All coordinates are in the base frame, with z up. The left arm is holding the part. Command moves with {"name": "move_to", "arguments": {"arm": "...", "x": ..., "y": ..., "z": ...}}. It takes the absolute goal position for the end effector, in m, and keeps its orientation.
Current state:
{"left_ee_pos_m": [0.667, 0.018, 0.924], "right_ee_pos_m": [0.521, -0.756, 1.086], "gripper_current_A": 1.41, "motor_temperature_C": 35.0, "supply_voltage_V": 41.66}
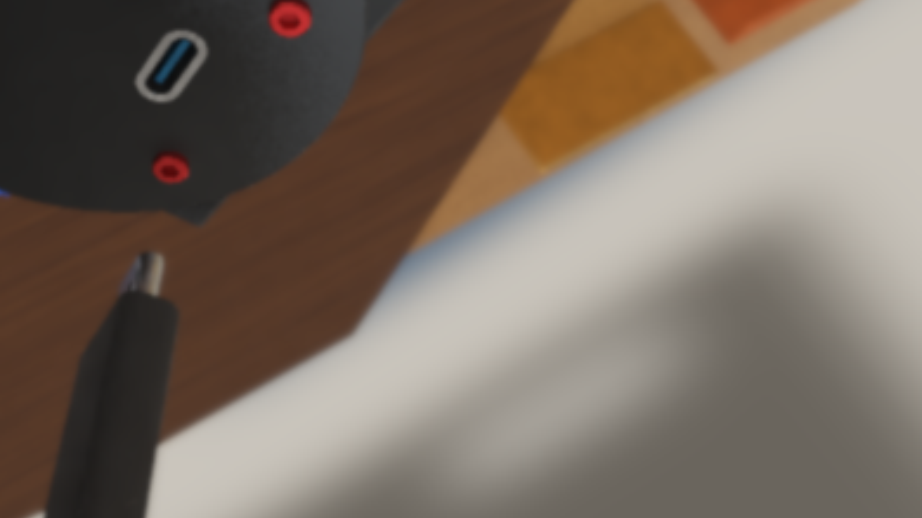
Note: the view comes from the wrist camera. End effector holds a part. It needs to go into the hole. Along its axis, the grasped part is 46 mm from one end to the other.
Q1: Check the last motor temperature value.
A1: 35.0 C
